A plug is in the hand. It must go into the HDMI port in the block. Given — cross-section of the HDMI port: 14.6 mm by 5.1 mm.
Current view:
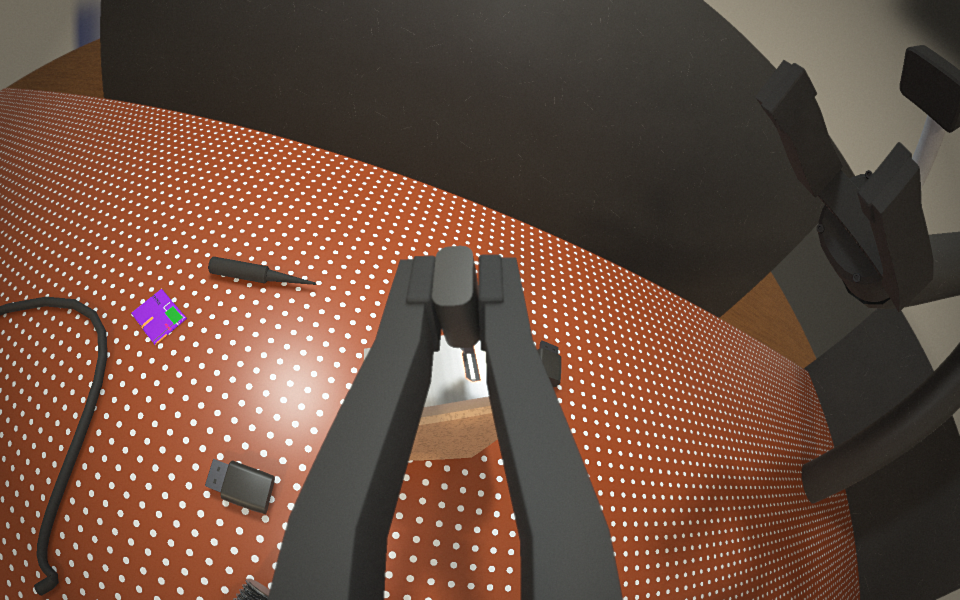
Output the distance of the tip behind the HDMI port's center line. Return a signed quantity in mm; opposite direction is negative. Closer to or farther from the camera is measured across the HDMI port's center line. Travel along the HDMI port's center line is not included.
0
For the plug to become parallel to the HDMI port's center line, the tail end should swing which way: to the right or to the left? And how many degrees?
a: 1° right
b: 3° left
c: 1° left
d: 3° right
d
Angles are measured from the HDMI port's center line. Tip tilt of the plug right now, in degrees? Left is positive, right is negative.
-3°
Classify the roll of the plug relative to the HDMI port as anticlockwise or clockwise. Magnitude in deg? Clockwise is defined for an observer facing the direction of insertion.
clockwise, 11°
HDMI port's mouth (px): (470, 364)
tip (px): (467, 334)
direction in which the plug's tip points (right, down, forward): [0.10, 0.55, 0.83]
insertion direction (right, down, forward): [0.06, 0.58, 0.81]
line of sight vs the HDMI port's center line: 27°
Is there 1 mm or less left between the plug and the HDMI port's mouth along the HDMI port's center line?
no
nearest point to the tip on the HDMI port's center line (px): (466, 334)
